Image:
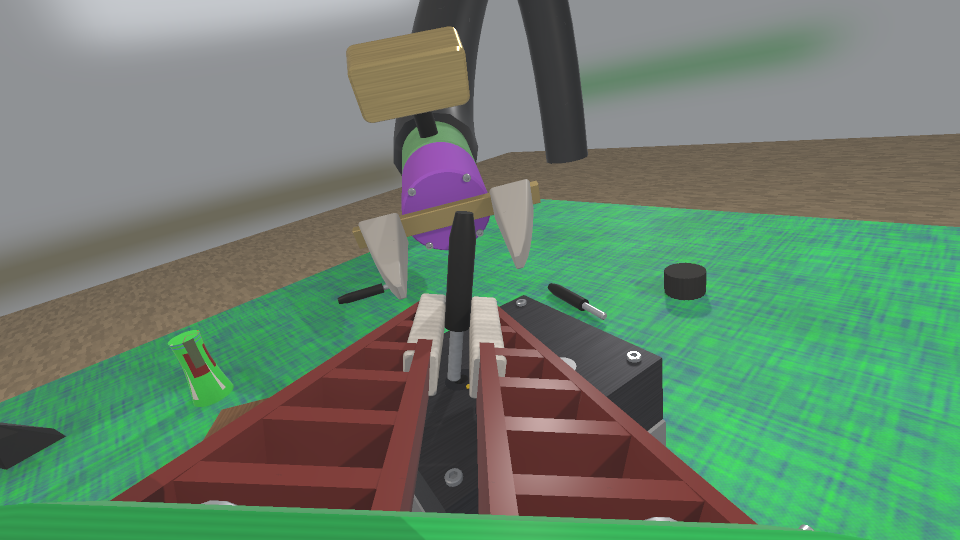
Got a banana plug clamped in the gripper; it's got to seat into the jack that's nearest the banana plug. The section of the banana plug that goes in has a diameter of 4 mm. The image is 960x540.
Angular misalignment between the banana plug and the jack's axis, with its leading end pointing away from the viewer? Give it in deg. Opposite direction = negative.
-2

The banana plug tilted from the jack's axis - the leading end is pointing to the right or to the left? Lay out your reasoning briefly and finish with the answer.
Leading end at (453, 379)
50 mm back along its center line: (463, 220)
If it were straight, that would be at (415, 226)
The difference has a component of 48.8 px to the right
At about 3.71 px/mm, that's 48.8 / 3.71 = 13.2 mm
Its top leans asin(13.2 / 50) = 15° that way, so its leading end points to the left
So: Left

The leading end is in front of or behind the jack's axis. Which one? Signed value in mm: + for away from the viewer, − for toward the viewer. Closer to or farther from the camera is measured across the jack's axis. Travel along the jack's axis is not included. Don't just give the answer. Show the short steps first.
Leading end at (453, 379), jack at (461, 379)
Gap along the axis ≈ 0.5 mm
Pushed straight in, it lands at (454, 380)
Its miss has a component of 0.9 px away from the viewer
Scale that way ≈ 1.94 px/mm
Offset = 0.9 / 1.94 = 0.5 mm
So: 0.5

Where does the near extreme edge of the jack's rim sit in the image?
(462, 383)

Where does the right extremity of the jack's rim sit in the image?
(468, 377)

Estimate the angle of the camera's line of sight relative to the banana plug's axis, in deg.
58

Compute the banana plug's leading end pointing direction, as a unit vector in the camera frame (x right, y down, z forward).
[-0.07, 0.95, 0.30]

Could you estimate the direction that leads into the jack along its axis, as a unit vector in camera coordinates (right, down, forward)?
[0.18, 0.91, 0.38]

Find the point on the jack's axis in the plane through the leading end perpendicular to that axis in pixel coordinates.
(460, 378)
